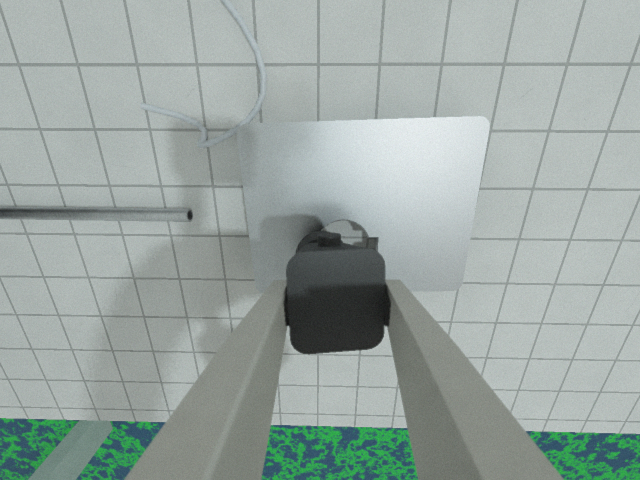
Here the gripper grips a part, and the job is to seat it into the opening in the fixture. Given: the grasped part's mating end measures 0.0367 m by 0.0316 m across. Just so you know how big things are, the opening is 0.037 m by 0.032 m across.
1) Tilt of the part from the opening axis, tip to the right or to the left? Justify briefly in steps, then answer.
Tip at (320, 255)
50 mm back along its center line: (330, 283)
If it were straight, that would be at (318, 300)
The difference has a component of 12.5 px to the right
At about 2.25 px/mm, that's 12.5 / 2.25 = 5.6 mm
Its tail end leans asin(5.6 / 50) = 6° that way, so its tip points to the left
So: Left

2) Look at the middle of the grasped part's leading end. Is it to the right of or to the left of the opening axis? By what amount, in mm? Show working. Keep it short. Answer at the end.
Tip at (320, 255), opening at (342, 245)
Gap along the axis ≈ 5.5 mm
Pushed straight in, it lands at (321, 251)
Its miss has a component of 22.1 px to the left
Scale that way ≈ 1.58 px/mm
Offset = 22.1 / 1.58 = 14.0 mm
So: Left, 14.0 mm

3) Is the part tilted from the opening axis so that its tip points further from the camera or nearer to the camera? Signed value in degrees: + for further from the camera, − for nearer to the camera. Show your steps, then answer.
Tip at (320, 255)
50 mm back along its center line: (330, 283)
If it were straight, that would be at (318, 300)
The difference has a component of 15.5 px nearer to the camera
At about 1.96 px/mm, that's 15.5 / 1.96 = 7.9 mm
Its tail end leans asin(7.9 / 50) = 9° that way, so its tip points further from the camera
So: 9

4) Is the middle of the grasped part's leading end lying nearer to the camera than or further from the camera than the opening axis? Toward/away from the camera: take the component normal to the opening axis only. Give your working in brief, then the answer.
Tip at (320, 255), opening at (342, 245)
Gap along the axis ≈ 5.5 mm
Pushed straight in, it lands at (321, 251)
Its miss has a component of 5.6 px further from the camera
Scale that way ≈ 1.46 px/mm
Offset = 5.6 / 1.46 = 3.8 mm
So: Further

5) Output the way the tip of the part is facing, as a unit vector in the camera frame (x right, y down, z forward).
[-0.08, -0.19, 0.98]

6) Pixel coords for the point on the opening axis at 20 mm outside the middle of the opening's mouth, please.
(344, 258)

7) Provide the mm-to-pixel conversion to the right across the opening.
1.6

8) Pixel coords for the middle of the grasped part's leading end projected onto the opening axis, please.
(343, 248)

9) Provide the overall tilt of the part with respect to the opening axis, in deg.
11°
